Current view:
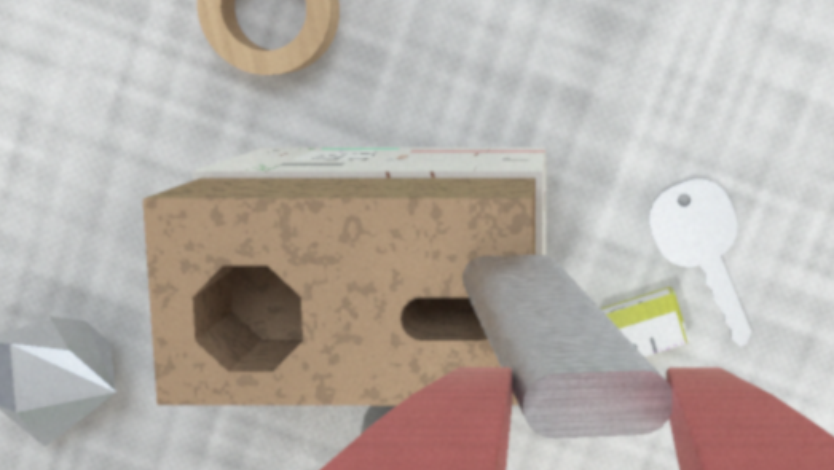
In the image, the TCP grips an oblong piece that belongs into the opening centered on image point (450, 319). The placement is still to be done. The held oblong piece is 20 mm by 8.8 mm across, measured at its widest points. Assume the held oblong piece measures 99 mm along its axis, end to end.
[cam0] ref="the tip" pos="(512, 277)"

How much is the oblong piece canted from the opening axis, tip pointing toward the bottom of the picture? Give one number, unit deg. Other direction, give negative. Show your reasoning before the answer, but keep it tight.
Tip at (512, 277)
50 mm back along its center line: (547, 328)
If it were straight, that would be at (502, 326)
The difference has a component of 2.9 px toward the bottom of the picture
At about 5.98 px/mm, that's 2.9 / 5.98 = 0.5 mm
Its tail end leans asin(0.5 / 50) = 1° that way, so its tip points toward the top of the picture
So: -1
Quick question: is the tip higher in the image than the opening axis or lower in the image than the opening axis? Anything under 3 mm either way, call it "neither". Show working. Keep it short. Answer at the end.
Tip at (512, 277), opening at (450, 319)
Gap along the axis ≈ 3.6 mm
Pushed straight in, it lands at (513, 274)
Its miss has a component of 44.9 px toward the top of the picture
Scale that way ≈ 4.87 px/mm
Offset = 44.9 / 4.87 = 9.2 mm
So: Higher
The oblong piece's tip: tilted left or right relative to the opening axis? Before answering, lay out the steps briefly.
Tip at (512, 277)
50 mm back along its center line: (547, 328)
If it were straight, that would be at (502, 326)
The difference has a component of 44.7 px right
At about 6.09 px/mm, that's 44.7 / 6.09 = 7.3 mm
Its tail end leans asin(7.3 / 50) = 8° that way, so its tip points left
So: Left
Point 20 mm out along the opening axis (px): (442, 339)
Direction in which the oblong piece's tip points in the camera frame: [-0.15, -0.24, 0.96]
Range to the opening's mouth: 28.3 cm
